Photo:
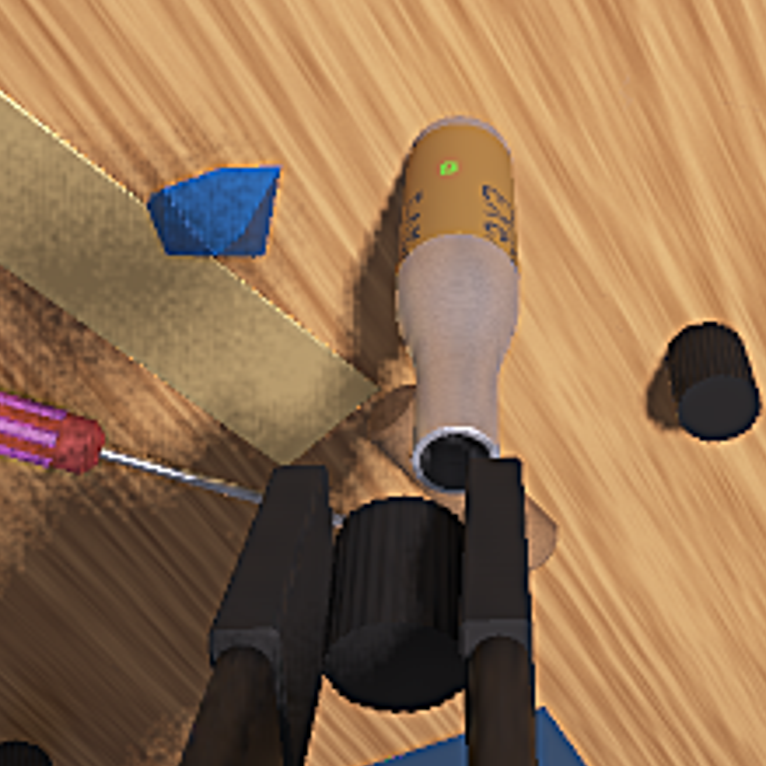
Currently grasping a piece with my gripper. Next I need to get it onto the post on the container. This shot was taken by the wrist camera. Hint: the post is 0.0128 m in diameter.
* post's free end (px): (455, 462)
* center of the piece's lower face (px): (403, 542)
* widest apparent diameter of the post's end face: 88 px
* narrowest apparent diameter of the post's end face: 68 px
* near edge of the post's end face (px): (457, 427)
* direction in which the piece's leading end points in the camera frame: [-0.01, -0.64, 0.77]
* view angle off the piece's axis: 48°
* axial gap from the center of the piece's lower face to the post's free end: 0.016 m
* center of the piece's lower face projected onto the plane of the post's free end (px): (407, 468)
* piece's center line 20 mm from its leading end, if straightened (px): (396, 655)
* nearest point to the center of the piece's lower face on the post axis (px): (454, 537)
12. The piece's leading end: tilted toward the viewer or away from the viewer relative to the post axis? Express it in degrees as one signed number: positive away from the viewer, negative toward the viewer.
-5
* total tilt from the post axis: 5°
